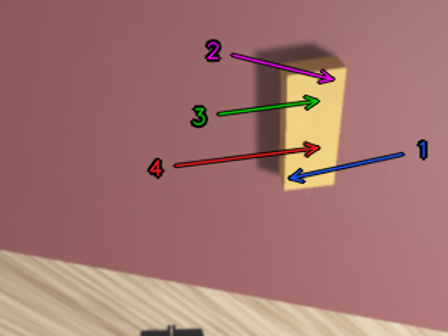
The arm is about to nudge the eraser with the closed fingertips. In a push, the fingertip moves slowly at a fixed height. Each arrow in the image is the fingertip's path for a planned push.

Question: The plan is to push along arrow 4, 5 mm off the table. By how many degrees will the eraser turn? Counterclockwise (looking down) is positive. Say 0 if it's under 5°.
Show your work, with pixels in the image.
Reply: The push goes from (175, 165) to (317, 148).
In the image, it goes mostly right.
The center of mass is at (308, 127).
The push's line passes below the center of mass.
Pushing right, below the center of mass, turns it counterclockwise.
Answer: 37
